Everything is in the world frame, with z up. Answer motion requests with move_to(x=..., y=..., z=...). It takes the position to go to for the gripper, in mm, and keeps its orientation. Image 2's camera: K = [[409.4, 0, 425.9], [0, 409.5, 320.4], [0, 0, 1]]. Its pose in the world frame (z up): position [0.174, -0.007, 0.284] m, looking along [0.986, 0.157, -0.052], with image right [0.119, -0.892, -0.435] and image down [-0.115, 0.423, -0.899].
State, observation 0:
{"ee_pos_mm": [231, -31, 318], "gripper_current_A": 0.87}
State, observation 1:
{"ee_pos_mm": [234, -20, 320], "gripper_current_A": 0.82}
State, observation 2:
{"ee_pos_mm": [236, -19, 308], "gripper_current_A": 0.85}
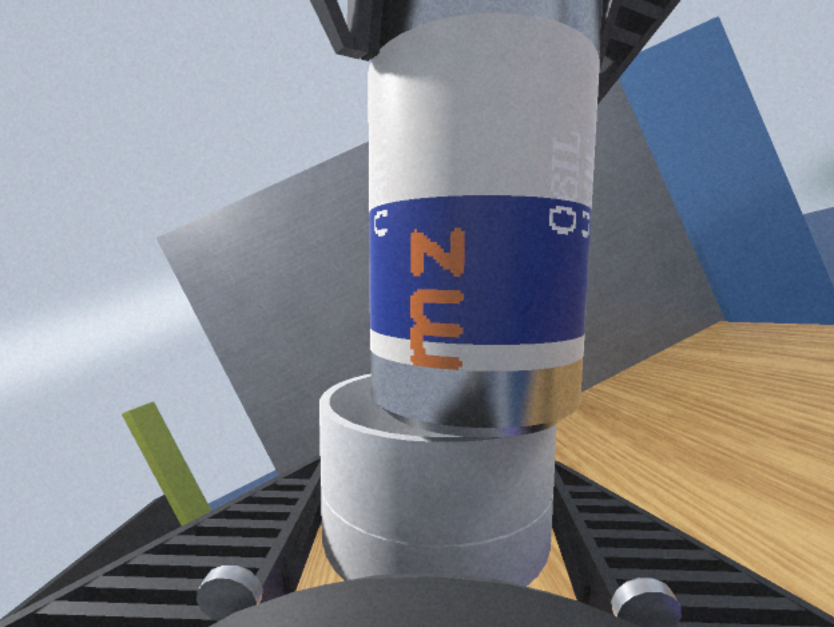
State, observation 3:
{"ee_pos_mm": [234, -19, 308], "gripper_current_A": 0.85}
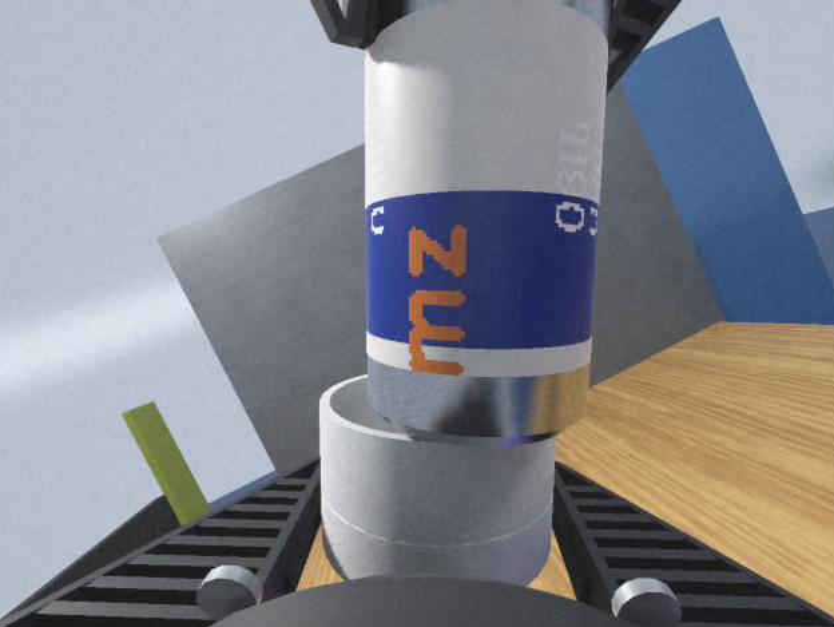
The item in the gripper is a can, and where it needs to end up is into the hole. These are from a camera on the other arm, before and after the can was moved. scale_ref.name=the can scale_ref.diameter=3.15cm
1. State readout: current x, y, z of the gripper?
[234, -19, 308]
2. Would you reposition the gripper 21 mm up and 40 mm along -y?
move_to(x=234, y=-59, z=329)
